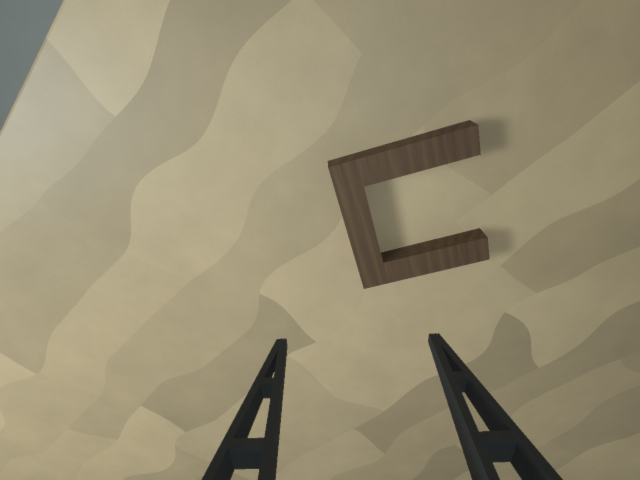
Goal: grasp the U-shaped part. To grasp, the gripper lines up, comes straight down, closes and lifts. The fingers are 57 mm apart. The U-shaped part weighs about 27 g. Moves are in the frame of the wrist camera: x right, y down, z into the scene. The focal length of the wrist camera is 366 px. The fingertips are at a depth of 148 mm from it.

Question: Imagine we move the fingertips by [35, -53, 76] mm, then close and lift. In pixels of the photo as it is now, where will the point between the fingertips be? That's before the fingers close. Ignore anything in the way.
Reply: [401, 219]

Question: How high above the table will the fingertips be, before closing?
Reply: 5 mm

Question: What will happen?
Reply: A finger hits the U-shaped part on the way in.

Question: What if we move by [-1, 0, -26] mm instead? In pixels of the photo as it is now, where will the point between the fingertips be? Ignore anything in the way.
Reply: [363, 361]

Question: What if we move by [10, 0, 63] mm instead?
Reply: [362, 310]
